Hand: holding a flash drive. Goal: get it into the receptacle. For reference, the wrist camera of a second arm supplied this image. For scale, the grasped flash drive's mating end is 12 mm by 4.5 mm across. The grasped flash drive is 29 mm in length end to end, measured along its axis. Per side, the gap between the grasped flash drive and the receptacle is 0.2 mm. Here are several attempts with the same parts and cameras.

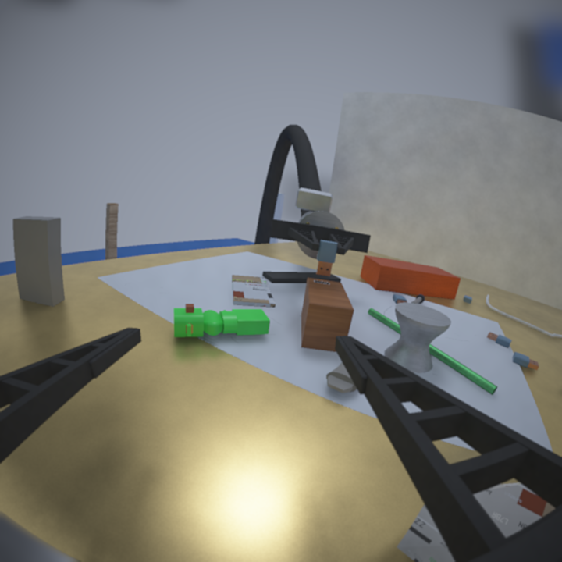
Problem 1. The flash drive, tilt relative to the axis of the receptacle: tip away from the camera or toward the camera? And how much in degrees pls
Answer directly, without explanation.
0 degrees
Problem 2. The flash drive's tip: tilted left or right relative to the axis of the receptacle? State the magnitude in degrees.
0 degrees
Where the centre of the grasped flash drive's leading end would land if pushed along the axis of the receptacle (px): (321, 282)
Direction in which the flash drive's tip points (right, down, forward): [-0.14, 0.95, 0.29]

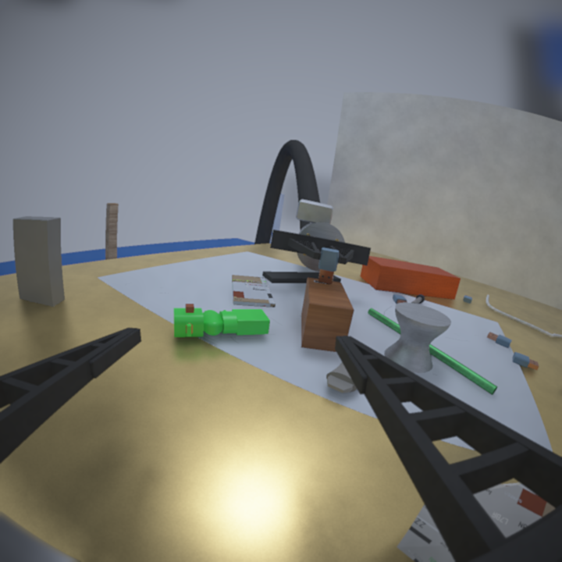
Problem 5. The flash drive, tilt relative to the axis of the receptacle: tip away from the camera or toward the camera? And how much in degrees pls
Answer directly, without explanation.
Away, 6 degrees
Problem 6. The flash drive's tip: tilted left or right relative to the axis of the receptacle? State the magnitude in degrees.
Right, 1 degree
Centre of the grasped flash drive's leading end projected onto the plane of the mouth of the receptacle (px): (325, 283)
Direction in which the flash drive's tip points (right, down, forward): [-0.10, 0.92, 0.38]

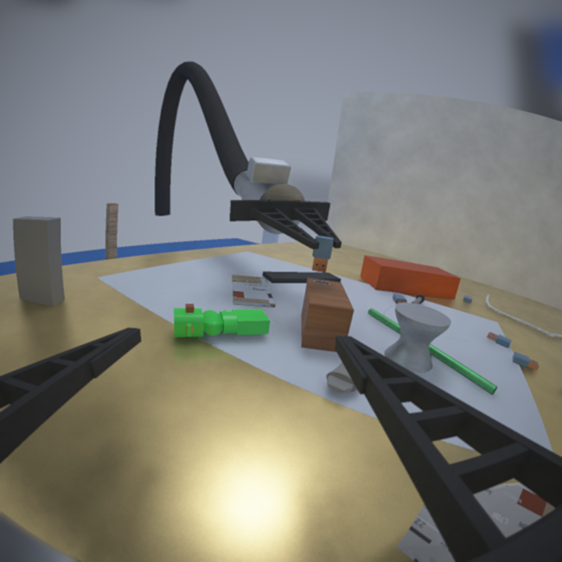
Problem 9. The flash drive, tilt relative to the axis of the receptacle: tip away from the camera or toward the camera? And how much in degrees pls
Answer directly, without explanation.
Away, 3 degrees
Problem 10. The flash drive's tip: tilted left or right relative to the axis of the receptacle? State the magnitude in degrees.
0 degrees
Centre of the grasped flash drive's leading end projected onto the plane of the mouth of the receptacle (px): (316, 283)
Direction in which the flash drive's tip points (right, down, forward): [-0.14, 0.93, 0.33]
